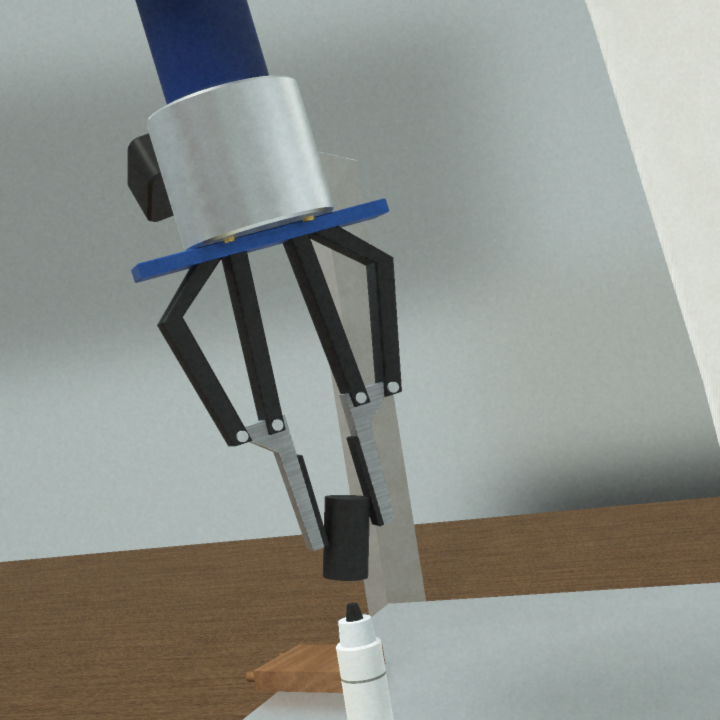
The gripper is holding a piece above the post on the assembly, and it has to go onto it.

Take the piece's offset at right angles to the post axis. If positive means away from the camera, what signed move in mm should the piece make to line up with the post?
-5.8 mm

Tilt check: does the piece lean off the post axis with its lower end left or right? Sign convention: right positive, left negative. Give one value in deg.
-11

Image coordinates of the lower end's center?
[345, 577]

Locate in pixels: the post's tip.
[352, 603]

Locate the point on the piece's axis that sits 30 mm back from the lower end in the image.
[347, 504]

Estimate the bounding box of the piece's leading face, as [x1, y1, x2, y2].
[322, 573, 368, 581]

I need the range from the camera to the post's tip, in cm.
48.3 cm

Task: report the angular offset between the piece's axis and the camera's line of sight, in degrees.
80°

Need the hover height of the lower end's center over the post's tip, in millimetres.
10.1 mm

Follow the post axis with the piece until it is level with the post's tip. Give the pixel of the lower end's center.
[349, 601]

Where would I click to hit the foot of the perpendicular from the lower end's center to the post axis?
[348, 579]

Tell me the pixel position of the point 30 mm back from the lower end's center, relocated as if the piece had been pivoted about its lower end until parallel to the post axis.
[334, 505]
